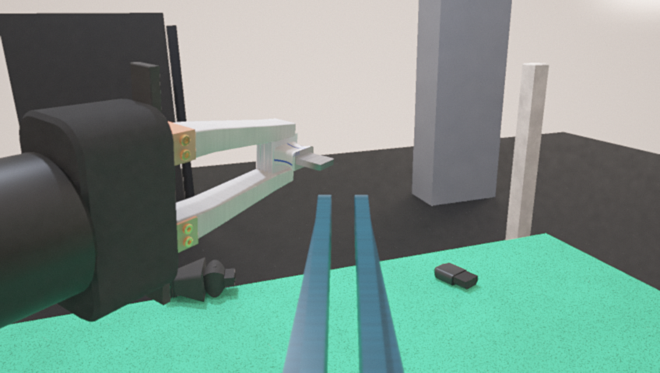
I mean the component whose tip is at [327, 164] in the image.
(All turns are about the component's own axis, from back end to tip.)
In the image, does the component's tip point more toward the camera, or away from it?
toward
